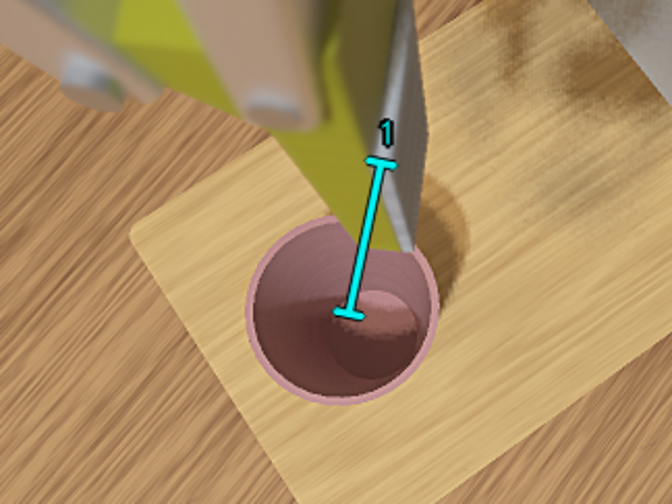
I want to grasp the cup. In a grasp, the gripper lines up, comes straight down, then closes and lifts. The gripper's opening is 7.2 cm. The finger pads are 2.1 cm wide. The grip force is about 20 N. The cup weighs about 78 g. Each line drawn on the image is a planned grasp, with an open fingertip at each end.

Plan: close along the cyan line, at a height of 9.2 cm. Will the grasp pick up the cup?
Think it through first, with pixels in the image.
Open fingertips: [348, 313] and [381, 163]
Way in: clear.
The fingers overlap it by 0.7 cm from their tips.
Width at the pads: 0.6 cm
Once gripped, the pads press on it about 10° from head-on.
Weight: about 78 g
Center of mass: [361, 324], 4.0 cm horizontally from the middle of where it's gripped
The pads can hold that.
Answer: Yes
